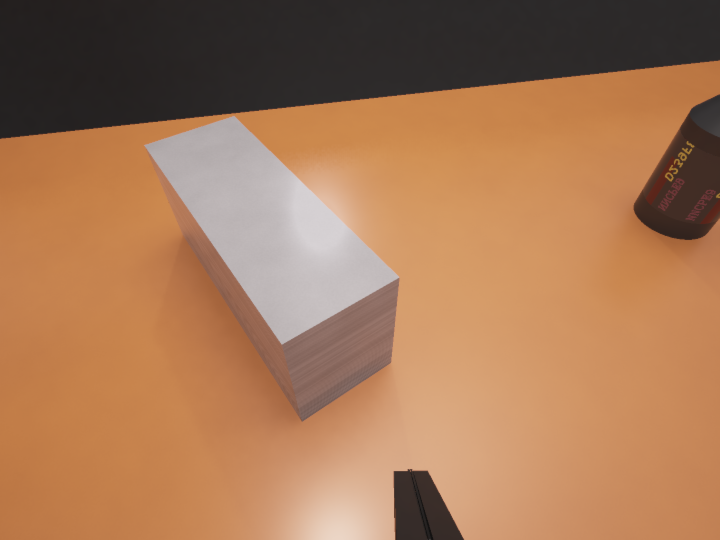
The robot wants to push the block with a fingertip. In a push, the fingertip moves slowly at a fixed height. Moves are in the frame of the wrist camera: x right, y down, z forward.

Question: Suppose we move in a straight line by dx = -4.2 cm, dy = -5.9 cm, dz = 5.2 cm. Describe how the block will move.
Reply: It slides along with almost no turn.

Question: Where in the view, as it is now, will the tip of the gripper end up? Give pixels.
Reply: (301, 298)

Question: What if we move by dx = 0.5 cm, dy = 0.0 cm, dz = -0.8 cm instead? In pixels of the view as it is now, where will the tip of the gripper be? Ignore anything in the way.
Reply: (429, 505)

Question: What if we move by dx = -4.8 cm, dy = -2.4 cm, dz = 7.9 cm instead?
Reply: (296, 363)

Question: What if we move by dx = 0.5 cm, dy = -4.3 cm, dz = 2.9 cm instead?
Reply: (415, 343)

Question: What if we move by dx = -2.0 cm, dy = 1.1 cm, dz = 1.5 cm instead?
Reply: (350, 499)

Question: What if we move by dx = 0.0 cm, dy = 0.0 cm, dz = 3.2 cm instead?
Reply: (400, 450)

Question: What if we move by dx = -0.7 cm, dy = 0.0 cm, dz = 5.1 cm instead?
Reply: (380, 431)
